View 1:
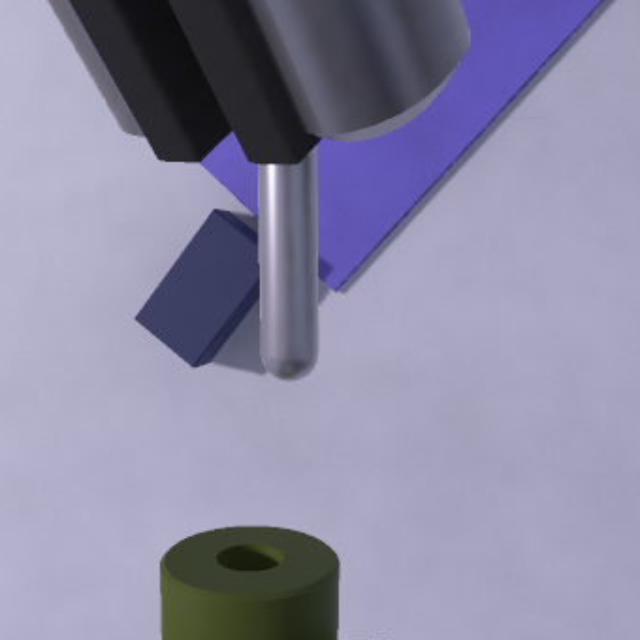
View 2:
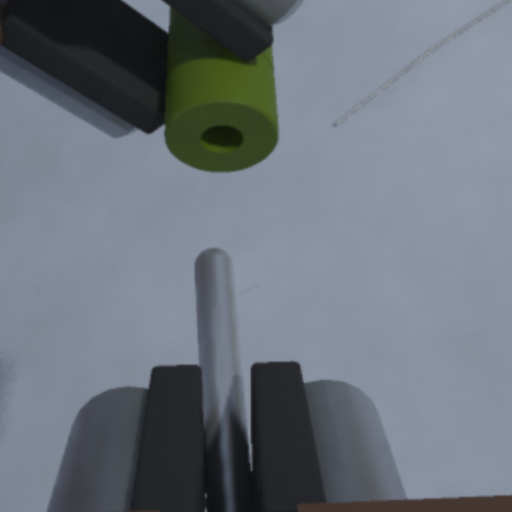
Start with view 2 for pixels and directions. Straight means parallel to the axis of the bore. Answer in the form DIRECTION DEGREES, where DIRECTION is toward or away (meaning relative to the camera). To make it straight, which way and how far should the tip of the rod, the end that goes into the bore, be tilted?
away 2
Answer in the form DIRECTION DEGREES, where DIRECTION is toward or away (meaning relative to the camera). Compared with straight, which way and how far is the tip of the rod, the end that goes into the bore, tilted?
toward 2
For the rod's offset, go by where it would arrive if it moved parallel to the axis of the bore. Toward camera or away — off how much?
3.6 mm away from the camera.
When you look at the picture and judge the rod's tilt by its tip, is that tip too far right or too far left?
The tip is too far left.
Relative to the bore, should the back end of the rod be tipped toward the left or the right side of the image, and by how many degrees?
Toward the left side, 3 degrees
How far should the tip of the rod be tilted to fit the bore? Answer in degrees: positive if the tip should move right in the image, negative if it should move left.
+3°
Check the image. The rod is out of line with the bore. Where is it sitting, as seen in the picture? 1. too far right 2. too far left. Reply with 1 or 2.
2
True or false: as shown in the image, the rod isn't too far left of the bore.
False
